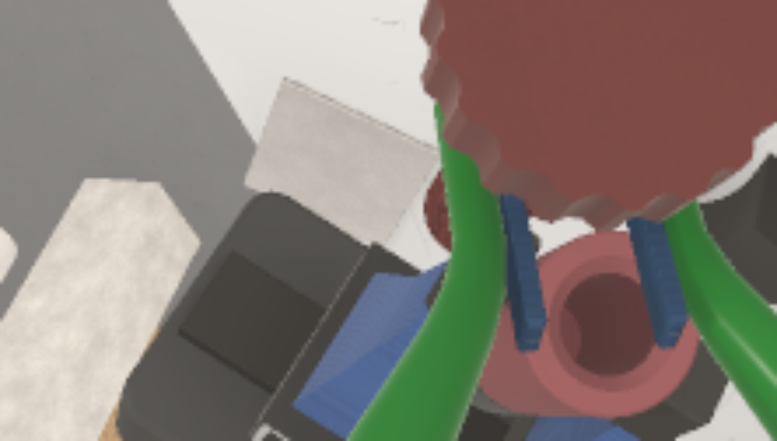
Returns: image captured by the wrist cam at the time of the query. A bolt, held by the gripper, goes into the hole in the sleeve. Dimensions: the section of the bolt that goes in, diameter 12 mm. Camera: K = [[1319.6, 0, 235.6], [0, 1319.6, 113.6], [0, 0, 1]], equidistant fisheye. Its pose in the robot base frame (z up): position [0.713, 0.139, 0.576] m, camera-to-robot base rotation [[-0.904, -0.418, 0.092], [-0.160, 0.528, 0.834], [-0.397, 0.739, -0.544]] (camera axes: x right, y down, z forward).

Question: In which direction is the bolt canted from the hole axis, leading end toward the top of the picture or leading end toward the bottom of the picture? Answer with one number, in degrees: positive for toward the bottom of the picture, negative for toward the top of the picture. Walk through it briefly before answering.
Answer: Leading end at (469, 212)
50 mm back along its center line: (564, 93)
If it were straight, that would be at (567, 130)
The difference has a component of 37.5 px toward the top of the picture
At about 11.15 px/mm, that's 37.5 / 11.15 = 3.4 mm
Its tail end leans asin(3.4 / 50) = 4° that way, so its leading end points toward the bottom of the picture
Answer: +4
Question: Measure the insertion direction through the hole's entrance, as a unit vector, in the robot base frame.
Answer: [0.00, 0.93, -0.37]
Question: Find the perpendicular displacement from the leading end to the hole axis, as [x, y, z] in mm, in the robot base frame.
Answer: [-23.3, 1.7, 4.2]
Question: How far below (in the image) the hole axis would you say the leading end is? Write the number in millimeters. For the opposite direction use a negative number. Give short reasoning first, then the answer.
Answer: Leading end at (469, 212), hole at (613, 323)
Gap along the axis ≈ 3.3 mm
Pushed straight in, it lands at (464, 215)
Its miss has a component of 110.6 px toward the top of the picture
Scale that way ≈ 7.84 px/mm
Offset = 110.6 / 7.84 = 14.1 mm
Answer: -14.1
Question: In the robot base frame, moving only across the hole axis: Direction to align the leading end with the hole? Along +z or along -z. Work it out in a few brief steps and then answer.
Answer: Move right ≈ 19.1 mm, along [-0.90, -0.16, -0.40]
Move toward the bottom of the picture ≈ 14.1 mm, along [-0.43, 0.34, 0.84]
z: 19.1 × -0.4 + 14.1 × 0.84 = 4.2 mm
Answer: +z
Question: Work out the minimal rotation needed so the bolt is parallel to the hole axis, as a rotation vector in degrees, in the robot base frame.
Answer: [-3, -1, -2]
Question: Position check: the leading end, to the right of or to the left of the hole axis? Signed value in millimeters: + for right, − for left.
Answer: -19.1
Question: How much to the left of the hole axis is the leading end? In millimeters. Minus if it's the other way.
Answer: +19.1
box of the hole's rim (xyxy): [563, 271, 662, 375]
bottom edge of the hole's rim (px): (615, 375)
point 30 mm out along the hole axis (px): (692, 305)
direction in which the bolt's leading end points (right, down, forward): [0.00, 0.28, 0.96]
